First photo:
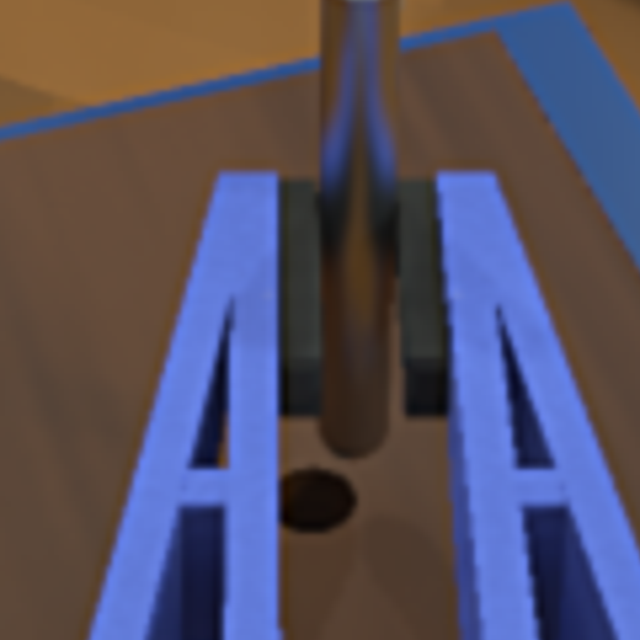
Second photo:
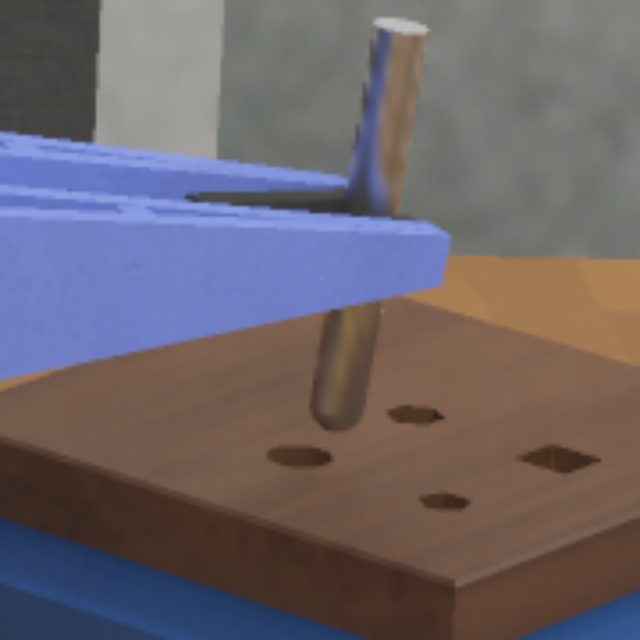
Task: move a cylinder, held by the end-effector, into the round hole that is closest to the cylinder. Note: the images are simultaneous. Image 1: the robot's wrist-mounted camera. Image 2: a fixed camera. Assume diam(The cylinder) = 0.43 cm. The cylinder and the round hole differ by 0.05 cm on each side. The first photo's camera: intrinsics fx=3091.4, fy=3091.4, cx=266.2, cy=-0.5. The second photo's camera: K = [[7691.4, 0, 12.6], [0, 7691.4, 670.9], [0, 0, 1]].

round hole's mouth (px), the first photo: (312, 500)
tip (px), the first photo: (352, 450)
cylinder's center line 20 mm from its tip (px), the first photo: (357, 173)
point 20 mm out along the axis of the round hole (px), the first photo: (305, 251)
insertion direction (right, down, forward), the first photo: [0.03, 0.79, 0.62]
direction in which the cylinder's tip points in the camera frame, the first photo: [0.00, 0.85, 0.53]
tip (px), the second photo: (333, 430)
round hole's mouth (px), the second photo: (299, 456)
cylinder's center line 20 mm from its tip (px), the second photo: (374, 186)
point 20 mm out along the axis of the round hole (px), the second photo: (313, 213)
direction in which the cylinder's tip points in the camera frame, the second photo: [-0.15, 0.94, 0.32]
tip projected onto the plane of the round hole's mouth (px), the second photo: (331, 463)
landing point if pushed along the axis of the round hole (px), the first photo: (353, 482)
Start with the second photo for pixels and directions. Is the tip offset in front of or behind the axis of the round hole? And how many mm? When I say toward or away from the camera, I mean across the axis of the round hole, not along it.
1 mm in front
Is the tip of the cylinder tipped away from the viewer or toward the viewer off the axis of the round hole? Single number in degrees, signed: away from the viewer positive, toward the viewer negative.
-2
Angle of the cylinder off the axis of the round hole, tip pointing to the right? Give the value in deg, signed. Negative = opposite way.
-6
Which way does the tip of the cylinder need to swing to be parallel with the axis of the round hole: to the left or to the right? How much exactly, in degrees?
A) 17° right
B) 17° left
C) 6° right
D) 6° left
C
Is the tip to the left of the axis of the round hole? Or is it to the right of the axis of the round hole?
right
